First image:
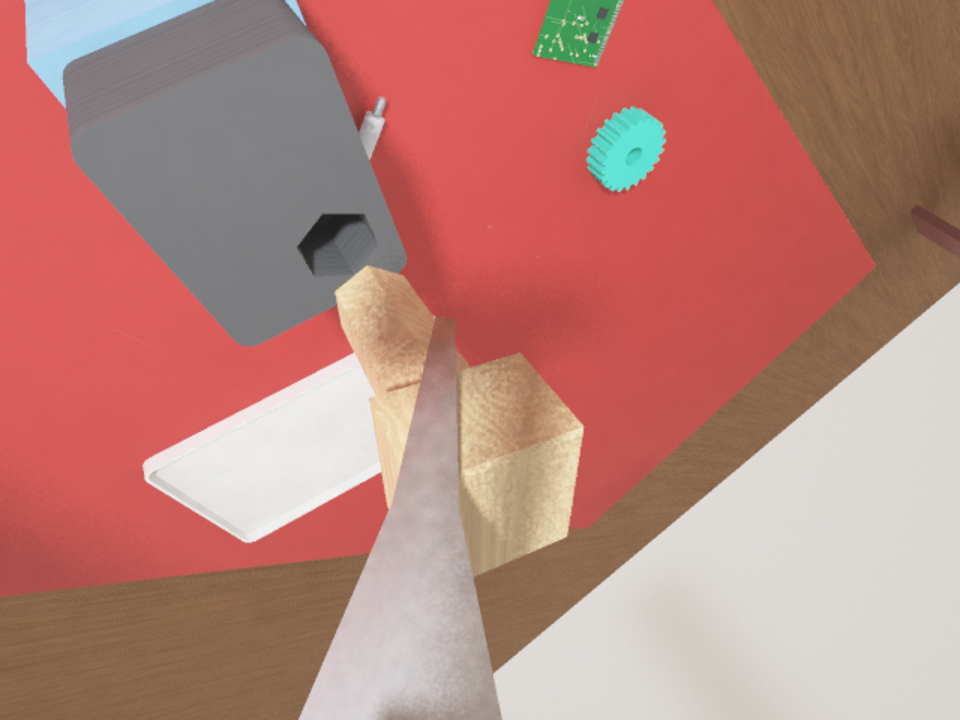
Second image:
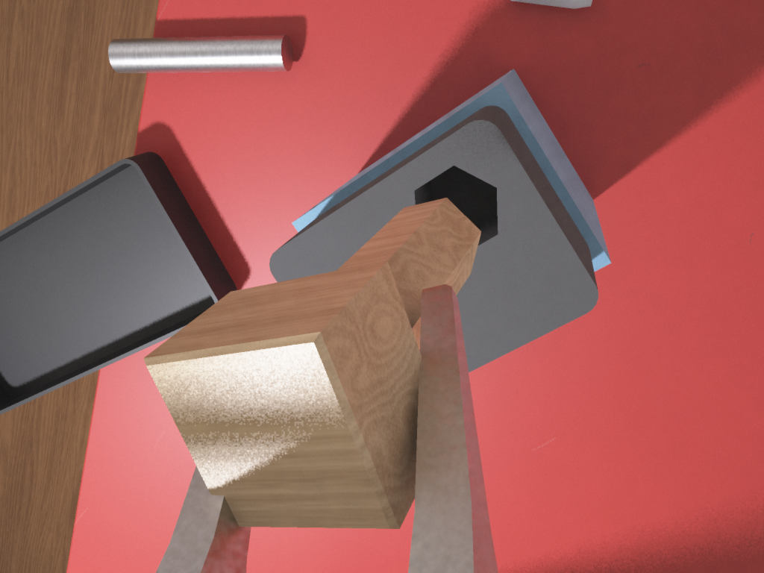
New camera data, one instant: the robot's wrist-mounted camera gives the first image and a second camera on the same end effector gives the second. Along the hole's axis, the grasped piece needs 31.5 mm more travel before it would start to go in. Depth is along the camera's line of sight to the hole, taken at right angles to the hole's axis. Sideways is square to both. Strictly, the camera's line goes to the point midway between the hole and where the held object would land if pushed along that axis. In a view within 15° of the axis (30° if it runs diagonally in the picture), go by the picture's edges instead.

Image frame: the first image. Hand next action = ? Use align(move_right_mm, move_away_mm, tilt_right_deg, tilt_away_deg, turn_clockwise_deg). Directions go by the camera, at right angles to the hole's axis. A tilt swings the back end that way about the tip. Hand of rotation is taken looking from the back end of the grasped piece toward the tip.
align(-0.7, 0.9, -1, 11, -16)
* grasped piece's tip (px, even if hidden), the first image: (371, 299)
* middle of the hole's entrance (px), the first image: (338, 246)
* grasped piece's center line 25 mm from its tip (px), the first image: (397, 342)
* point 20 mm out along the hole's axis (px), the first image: (358, 280)
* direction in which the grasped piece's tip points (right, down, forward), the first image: [-0.42, -0.56, 0.71]
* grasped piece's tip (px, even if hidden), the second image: (438, 239)
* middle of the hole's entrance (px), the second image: (456, 212)
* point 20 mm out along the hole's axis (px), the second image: (447, 229)
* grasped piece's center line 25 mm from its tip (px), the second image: (406, 277)
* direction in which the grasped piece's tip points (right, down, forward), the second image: [0.37, -0.42, 0.83]
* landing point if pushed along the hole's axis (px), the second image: (452, 212)
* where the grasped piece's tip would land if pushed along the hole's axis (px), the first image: (339, 243)

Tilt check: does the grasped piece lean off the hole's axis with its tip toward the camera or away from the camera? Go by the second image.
toward

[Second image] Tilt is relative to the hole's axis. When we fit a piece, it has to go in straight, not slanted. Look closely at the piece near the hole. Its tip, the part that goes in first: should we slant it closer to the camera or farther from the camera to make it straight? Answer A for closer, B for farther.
B
